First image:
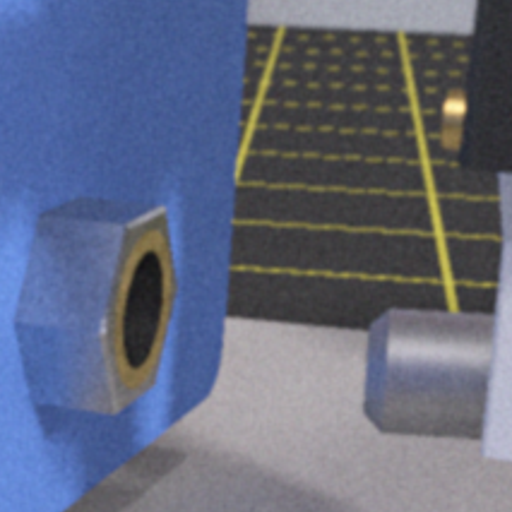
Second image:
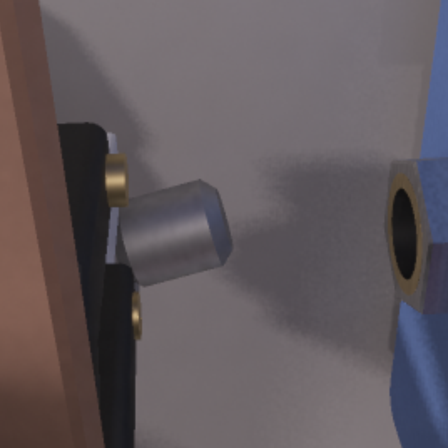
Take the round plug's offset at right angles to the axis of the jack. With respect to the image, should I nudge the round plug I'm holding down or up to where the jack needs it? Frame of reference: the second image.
down
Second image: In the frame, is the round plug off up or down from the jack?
up
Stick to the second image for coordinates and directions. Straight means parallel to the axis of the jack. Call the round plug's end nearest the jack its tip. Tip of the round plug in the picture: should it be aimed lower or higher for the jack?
lower
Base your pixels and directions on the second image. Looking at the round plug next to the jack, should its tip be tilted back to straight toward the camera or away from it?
Its tip should be tilted back away from the camera.
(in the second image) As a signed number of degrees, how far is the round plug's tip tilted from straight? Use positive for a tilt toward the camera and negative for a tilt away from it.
+7.2°
